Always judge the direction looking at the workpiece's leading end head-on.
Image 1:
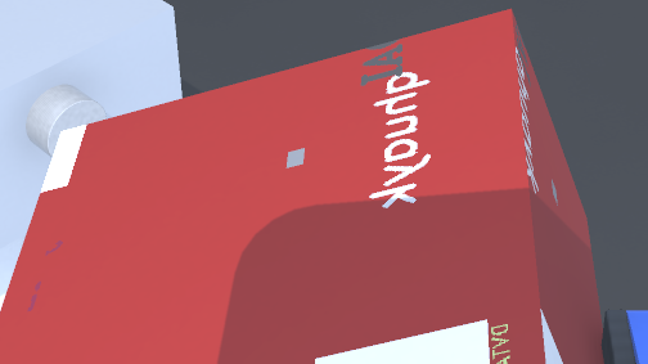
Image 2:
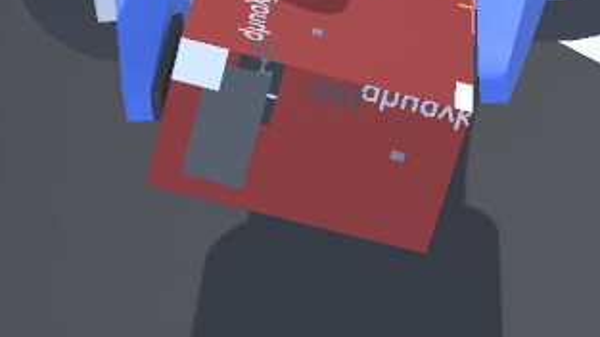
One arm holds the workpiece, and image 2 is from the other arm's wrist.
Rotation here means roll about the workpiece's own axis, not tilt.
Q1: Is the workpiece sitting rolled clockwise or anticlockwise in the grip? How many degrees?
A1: 19 degrees clockwise
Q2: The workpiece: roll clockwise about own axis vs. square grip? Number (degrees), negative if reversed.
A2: 19
